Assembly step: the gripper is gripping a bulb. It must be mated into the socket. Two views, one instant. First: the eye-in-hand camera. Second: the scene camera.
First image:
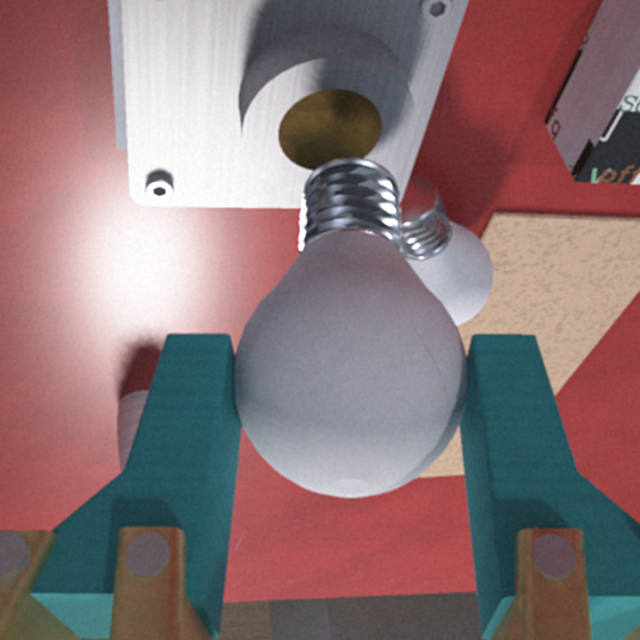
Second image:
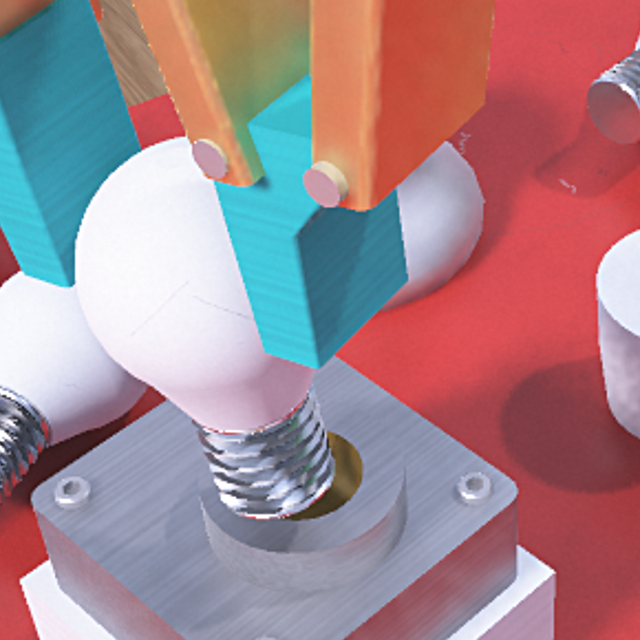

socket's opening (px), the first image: [330, 132]
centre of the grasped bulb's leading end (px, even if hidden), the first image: [351, 191]
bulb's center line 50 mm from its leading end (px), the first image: [350, 461]
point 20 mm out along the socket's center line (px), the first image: [349, 216]
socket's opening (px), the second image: [301, 473]
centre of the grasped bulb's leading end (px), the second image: [278, 480]
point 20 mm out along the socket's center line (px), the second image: [288, 376]
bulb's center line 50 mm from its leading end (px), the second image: [182, 181]
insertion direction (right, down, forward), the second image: [0.00, 0.69, 0.73]
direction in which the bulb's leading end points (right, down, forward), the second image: [0.14, 0.74, 0.65]
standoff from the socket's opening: 7.1 mm
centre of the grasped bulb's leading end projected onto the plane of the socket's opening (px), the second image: [283, 513]
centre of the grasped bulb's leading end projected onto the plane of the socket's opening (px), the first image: [344, 163]
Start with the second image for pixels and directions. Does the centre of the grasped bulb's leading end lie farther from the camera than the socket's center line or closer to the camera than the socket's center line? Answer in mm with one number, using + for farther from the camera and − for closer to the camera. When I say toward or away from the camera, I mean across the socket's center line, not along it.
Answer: -7.1
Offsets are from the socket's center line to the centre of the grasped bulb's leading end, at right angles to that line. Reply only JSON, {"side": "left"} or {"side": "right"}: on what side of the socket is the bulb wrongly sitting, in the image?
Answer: {"side": "left"}
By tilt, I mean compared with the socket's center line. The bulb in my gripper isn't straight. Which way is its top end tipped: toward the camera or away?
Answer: Away from the camera.
